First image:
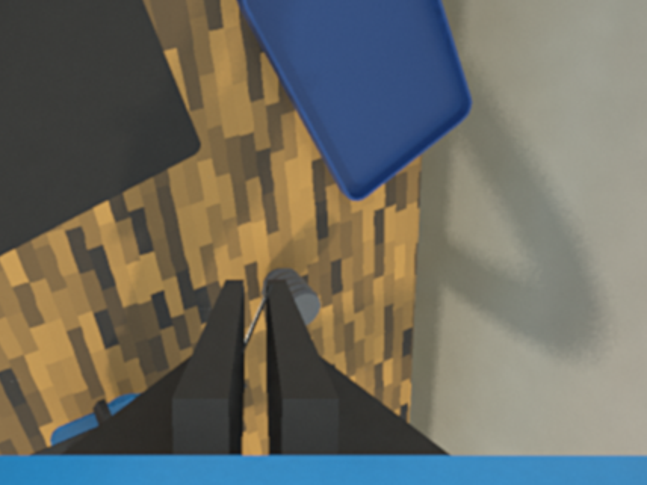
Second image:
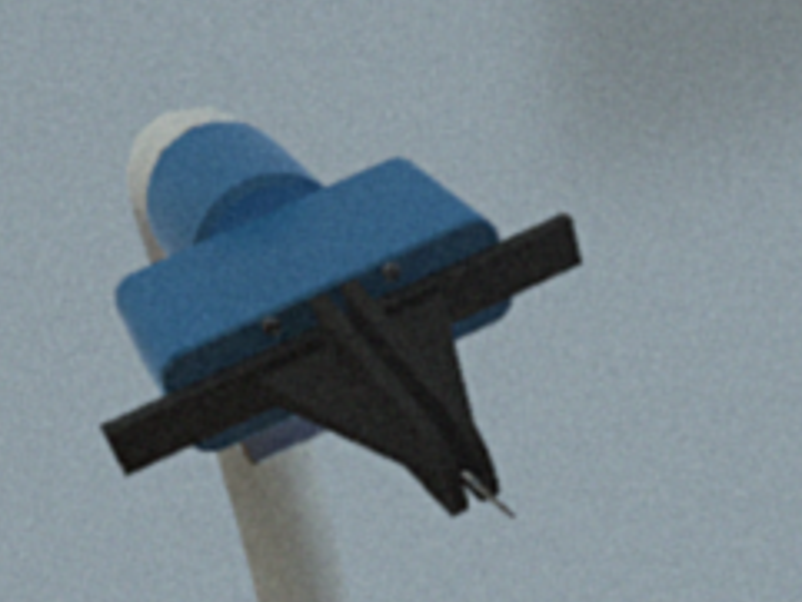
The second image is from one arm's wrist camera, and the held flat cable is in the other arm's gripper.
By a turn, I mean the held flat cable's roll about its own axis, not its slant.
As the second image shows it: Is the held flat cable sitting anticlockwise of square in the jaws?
Yes
